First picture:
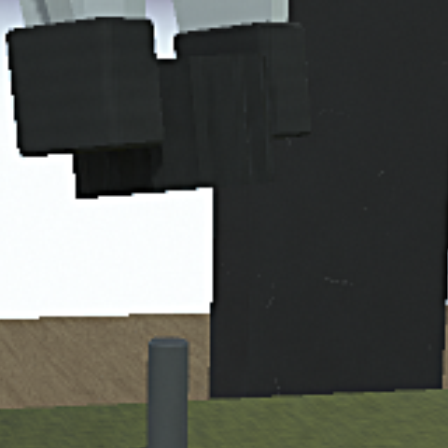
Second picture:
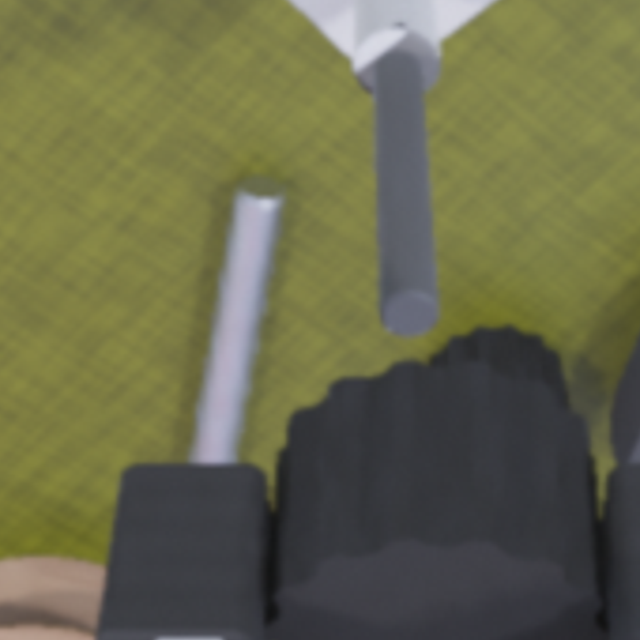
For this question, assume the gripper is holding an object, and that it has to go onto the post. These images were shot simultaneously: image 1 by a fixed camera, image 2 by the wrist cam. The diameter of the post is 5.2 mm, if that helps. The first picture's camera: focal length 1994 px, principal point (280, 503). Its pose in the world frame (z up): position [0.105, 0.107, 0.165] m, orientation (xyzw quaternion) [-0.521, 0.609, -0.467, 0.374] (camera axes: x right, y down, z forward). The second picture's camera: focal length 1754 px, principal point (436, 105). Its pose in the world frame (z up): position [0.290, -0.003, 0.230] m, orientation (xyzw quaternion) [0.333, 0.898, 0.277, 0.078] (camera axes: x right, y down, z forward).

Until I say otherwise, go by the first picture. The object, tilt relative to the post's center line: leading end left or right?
right
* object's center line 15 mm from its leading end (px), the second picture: (436, 633)
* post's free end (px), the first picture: (168, 340)
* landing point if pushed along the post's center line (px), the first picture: (173, 344)
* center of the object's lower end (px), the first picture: (176, 190)

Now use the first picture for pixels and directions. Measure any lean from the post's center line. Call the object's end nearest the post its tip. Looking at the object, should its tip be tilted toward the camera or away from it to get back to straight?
away

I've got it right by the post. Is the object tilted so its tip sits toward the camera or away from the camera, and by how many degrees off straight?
Tip toward the camera, 7°
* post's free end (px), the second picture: (409, 316)
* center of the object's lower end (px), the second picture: (436, 459)
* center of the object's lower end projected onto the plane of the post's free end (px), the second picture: (426, 299)
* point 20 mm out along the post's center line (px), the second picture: (417, 483)
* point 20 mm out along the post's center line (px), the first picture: (171, 182)
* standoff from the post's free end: 19.3 mm

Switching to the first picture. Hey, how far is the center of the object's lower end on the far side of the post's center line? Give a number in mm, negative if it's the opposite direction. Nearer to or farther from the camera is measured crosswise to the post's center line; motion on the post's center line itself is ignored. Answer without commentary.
-2.2
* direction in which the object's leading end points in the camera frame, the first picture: [0.09, 0.98, 0.17]

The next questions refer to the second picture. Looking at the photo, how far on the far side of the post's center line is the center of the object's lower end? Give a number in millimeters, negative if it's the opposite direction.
-1.7

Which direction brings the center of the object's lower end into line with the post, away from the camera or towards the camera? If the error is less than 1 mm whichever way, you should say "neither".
away
